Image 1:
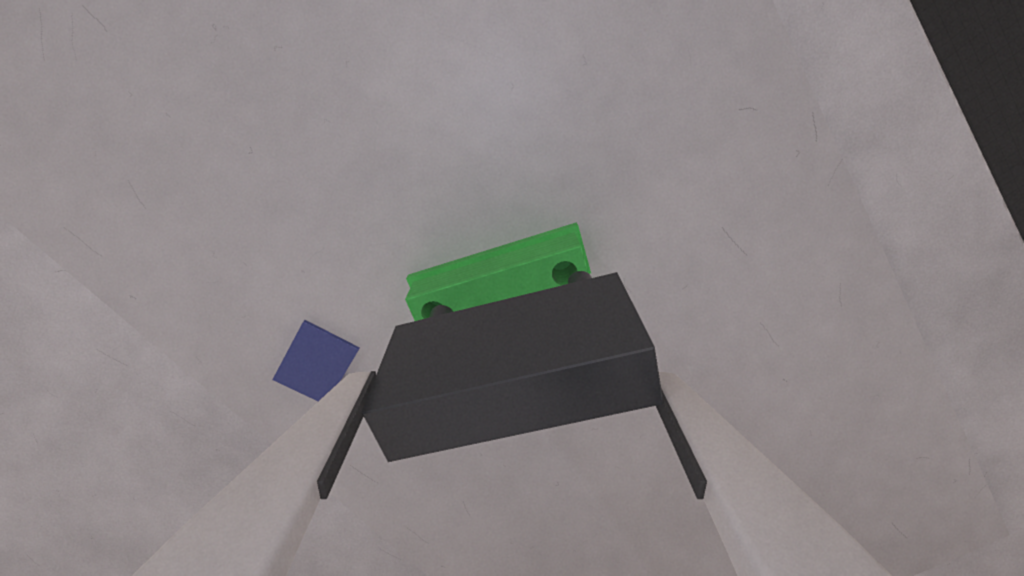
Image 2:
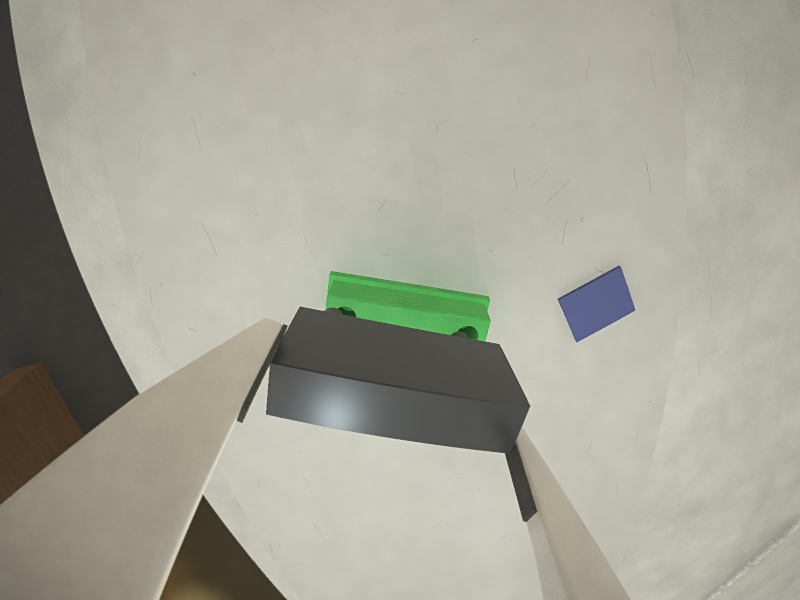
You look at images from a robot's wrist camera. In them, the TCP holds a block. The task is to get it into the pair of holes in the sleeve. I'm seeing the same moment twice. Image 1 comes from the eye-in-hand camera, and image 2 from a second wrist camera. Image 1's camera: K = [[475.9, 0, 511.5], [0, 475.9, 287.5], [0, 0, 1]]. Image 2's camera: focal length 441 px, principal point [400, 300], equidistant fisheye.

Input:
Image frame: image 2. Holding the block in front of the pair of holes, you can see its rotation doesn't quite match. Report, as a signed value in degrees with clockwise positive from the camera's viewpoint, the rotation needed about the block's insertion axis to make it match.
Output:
-3 degrees

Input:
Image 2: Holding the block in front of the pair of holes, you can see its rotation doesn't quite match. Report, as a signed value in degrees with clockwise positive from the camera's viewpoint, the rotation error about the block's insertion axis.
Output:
+3 degrees

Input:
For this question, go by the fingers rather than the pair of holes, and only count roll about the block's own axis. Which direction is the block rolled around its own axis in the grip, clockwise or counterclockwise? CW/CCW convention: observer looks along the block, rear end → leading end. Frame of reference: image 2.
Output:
counterclockwise

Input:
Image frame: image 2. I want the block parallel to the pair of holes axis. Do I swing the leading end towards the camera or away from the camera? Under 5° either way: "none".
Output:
none

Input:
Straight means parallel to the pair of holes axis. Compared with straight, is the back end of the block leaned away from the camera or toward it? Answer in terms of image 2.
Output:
Toward the camera

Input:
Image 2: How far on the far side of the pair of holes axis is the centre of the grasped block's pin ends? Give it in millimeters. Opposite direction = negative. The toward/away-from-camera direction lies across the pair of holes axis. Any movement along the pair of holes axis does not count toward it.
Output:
-1.4

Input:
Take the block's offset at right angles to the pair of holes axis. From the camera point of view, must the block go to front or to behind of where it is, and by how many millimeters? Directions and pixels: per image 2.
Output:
To behind, 1.4 mm

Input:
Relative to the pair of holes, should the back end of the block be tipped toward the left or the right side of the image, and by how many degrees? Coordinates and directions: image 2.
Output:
Toward the left side, 2 degrees
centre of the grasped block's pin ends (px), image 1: [510, 298]
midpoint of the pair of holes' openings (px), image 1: [498, 293]
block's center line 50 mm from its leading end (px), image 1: [512, 396]
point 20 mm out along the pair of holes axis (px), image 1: [497, 319]
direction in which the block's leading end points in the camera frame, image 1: [-0.01, -0.45, 0.89]
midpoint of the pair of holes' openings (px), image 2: [406, 326]
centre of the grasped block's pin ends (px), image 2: [396, 329]
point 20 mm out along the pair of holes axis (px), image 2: [406, 353]
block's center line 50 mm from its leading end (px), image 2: [397, 405]
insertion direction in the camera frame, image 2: [0.02, -0.39, 0.92]
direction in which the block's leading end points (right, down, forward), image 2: [-0.02, -0.34, 0.94]
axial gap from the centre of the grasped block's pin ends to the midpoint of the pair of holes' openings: 5.1 mm
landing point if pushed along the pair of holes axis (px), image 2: [396, 323]
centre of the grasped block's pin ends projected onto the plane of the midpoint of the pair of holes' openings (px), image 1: [510, 292]
